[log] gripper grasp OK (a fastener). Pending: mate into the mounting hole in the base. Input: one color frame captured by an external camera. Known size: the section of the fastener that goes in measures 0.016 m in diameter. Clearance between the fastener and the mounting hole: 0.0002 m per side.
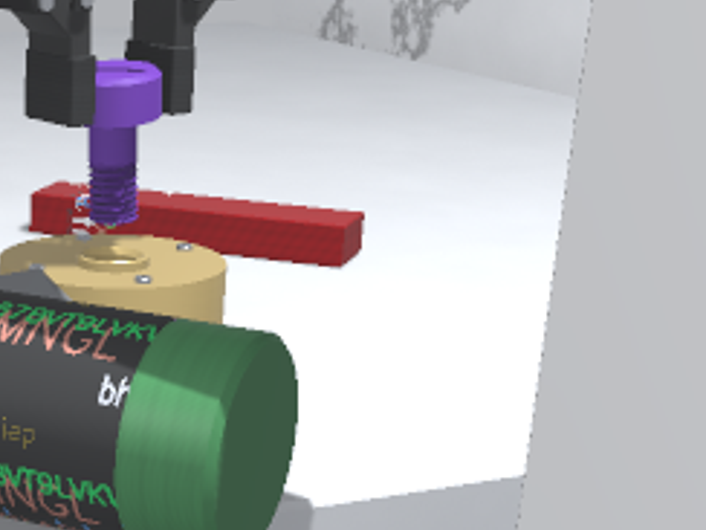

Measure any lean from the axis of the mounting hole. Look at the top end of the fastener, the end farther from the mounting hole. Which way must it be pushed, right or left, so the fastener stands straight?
Right
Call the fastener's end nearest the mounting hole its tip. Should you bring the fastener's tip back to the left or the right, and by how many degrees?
The left, 3°
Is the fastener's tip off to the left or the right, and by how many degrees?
The right, 3°
